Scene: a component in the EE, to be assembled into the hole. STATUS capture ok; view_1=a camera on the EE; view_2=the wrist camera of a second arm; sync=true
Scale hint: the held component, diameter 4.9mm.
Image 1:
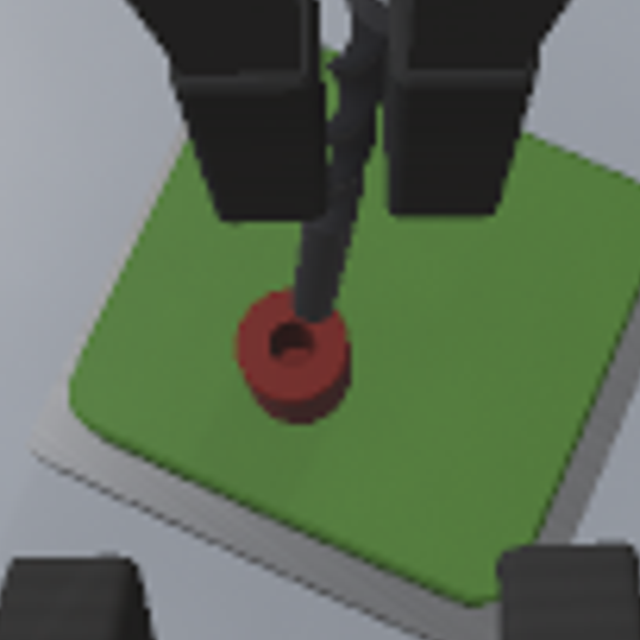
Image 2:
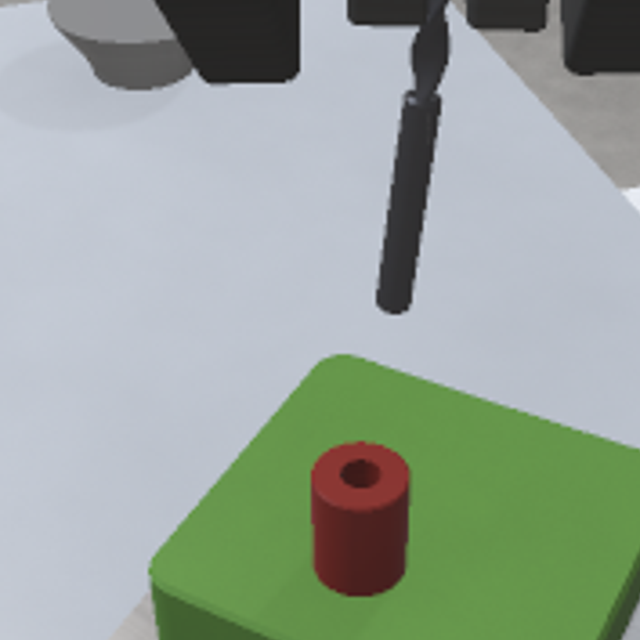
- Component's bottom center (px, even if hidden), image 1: (312, 303)
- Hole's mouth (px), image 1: (292, 344)
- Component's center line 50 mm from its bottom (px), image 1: (346, 132)
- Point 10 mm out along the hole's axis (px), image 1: (288, 328)
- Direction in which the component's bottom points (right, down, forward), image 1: [-0.09, 0.26, 0.96]
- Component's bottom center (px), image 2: (392, 306)
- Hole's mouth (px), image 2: (361, 474)
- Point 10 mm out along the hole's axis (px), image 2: (361, 426)
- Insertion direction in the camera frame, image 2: [-0.05, 0.85, 0.53]
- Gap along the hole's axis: 3.46 cm
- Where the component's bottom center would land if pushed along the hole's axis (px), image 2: (386, 486)
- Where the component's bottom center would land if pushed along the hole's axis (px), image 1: (322, 362)

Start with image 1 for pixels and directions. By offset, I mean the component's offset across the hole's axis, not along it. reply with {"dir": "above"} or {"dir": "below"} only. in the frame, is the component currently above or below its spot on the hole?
{"dir": "below"}

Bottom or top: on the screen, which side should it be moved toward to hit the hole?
top

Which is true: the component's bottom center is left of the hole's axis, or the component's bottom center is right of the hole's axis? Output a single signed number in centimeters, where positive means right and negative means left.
+0.40

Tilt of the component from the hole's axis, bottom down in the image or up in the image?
Down
